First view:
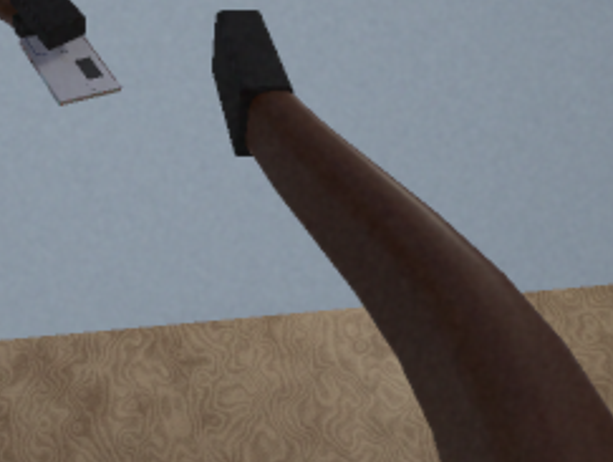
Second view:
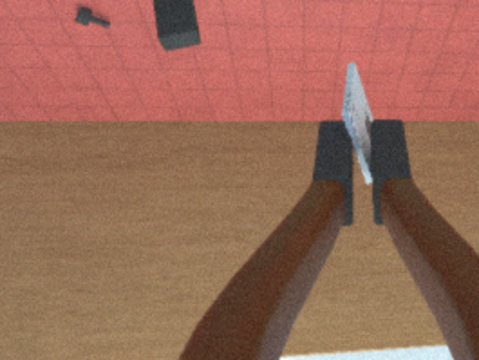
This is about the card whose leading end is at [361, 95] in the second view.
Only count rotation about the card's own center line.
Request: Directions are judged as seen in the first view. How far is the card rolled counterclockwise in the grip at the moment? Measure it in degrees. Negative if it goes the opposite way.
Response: -15
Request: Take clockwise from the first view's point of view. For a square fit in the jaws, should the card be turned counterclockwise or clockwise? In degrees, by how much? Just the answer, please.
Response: counterclockwise, 15°
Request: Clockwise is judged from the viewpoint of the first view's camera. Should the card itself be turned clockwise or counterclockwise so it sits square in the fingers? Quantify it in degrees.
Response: counterclockwise, 15°
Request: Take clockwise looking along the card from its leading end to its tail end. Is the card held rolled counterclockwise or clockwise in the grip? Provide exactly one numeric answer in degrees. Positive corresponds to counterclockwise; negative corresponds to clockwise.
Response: -15
